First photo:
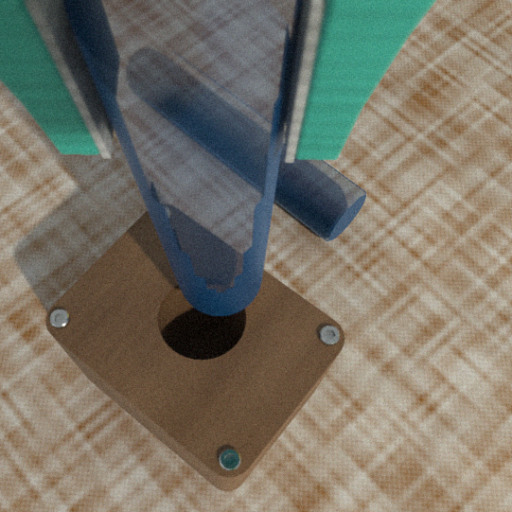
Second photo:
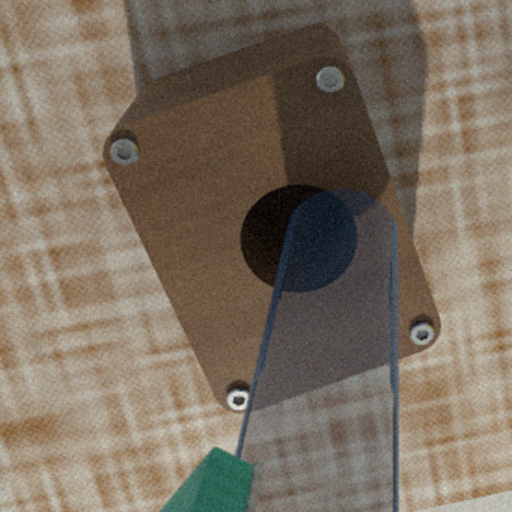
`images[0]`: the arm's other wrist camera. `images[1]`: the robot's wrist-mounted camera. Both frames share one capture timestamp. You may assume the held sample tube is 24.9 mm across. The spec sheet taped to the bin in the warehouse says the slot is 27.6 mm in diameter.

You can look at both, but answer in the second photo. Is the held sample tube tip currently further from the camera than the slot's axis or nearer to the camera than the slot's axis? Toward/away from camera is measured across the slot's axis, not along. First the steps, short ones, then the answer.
The second photo: tip at [342, 236], slot at [299, 239]
The first photo: tip at [220, 276], slot at [201, 317]
Let g be the gap along the axis, d the offset away from the second photo's camera, and s the offset to the right in the second photo
s ≈ 10.0 mm
In the second photo it looks -0.1 mm out along the axis: 0.37 g + 0.93 d - 0.06 s = -0.1
In the first photo it looks 11.9 mm out along the axis: 0.38 g - 0.78 d + 0.49 s = 11.9
Solving: g = 10.7 mm, d = -3.7 mm
So: nearer
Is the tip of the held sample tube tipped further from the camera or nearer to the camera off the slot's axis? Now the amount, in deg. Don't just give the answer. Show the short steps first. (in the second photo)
Tip at [342, 236]
50 mm back along its center line: [326, 378]
If it were straight, that would be at [362, 344]
The difference has a component of 31.3 px further from the camera
At about 5.14 px/mm, that's 31.3 / 5.14 = 6.1 mm
Its rear end leans asin(6.1 / 50) = 7° that way, so its tip points nearer to the camera
So: nearer, 7°
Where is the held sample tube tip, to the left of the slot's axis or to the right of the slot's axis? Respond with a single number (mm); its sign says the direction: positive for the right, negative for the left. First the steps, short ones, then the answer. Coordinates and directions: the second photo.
Tip at [342, 236], slot at [299, 239]
Gap along the axis ≈ 10.6 mm
Pushed straight in, it lands at [339, 219]
Its miss has a component of 42.6 px to the right
Scale that way ≈ 4.26 px/mm
Offset = 42.6 / 4.26 = 10.0 mm
So: 10.0
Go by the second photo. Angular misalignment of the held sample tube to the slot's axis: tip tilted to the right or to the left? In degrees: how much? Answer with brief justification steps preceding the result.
Tip at [342, 236]
50 mm back along its center line: [326, 378]
If it were straight, that would be at [362, 344]
The difference has a component of 39.7 px to the left
At about 5.85 px/mm, that's 39.7 / 5.85 = 6.8 mm
Its rear end leans asin(6.8 / 50) = 8° that way, so its tip points to the right
So: right, 8°
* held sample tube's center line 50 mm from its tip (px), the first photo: [211, 209]
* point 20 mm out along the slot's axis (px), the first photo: [199, 290]
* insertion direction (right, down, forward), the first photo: [0.02, 0.34, 0.94]
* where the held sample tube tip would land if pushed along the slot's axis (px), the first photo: [220, 291]
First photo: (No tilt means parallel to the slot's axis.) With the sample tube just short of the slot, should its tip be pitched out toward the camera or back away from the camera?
Out toward the camera
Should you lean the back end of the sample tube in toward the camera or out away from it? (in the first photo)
away
